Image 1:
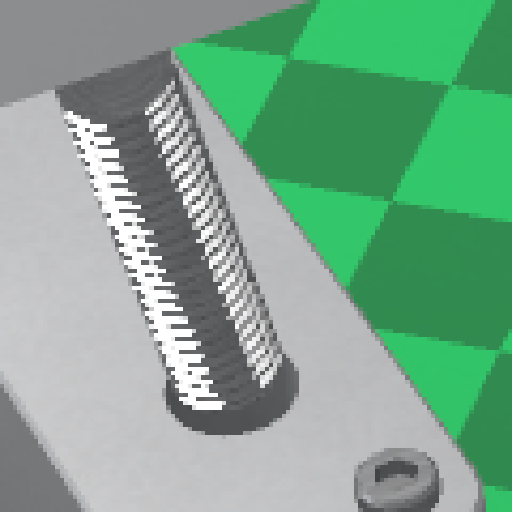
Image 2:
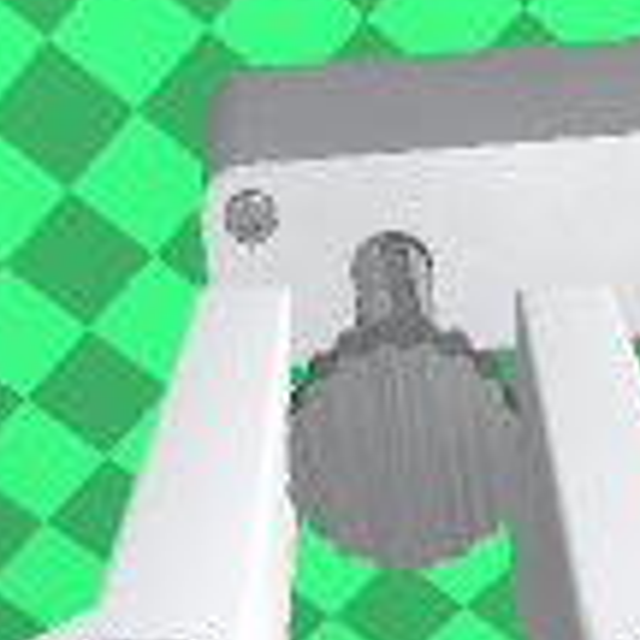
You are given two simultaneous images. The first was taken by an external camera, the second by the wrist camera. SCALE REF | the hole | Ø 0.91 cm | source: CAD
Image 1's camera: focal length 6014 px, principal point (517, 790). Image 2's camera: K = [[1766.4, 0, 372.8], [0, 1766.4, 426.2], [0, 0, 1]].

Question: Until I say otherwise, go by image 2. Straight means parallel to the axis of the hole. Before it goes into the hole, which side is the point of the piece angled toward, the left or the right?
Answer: It's angled toward the right.
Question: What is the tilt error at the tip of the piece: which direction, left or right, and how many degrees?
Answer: Right, 1.5°
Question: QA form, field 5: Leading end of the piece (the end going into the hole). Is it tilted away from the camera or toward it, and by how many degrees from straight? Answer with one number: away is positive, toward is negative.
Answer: 9.1°
